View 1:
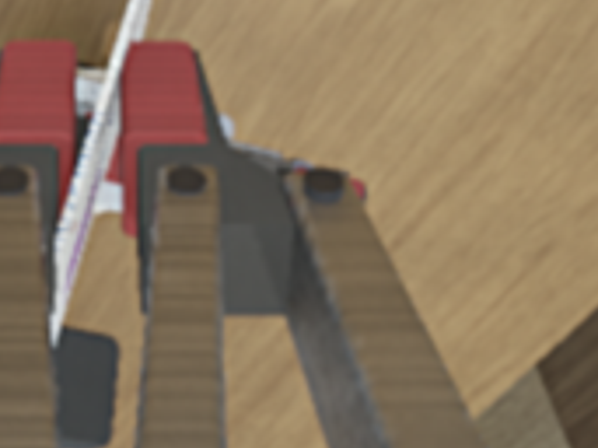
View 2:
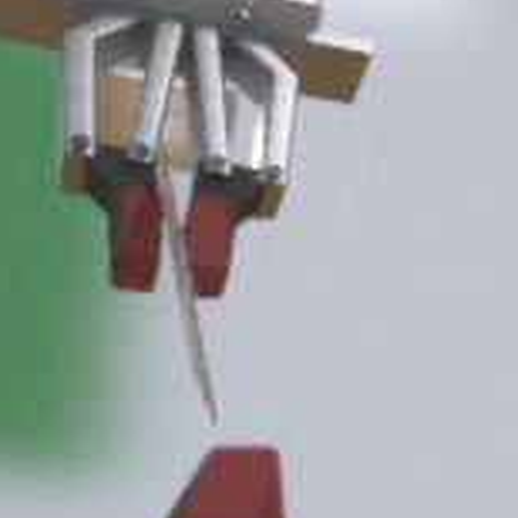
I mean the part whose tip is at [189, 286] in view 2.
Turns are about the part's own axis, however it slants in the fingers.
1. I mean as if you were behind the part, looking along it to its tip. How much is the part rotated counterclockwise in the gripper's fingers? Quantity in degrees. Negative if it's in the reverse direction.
-17
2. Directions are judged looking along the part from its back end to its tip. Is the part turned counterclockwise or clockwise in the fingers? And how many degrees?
17° clockwise
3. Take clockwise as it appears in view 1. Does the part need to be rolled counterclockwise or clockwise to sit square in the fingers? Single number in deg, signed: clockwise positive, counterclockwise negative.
-17
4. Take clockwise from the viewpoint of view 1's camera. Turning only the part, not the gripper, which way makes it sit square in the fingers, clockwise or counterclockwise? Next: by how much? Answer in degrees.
17° counterclockwise
